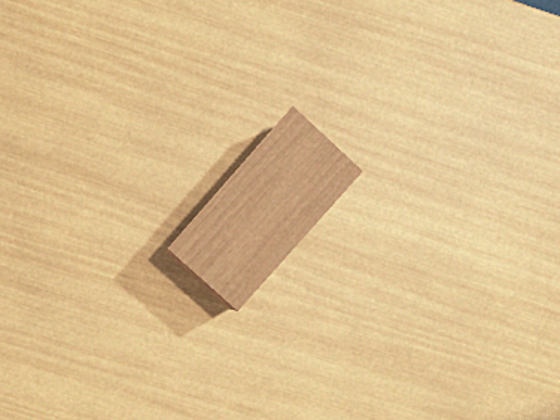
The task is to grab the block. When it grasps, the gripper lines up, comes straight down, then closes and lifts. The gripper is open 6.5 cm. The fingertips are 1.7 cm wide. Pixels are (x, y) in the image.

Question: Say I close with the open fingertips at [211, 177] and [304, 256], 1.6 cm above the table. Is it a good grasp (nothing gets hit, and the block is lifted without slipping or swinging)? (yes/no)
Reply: yes
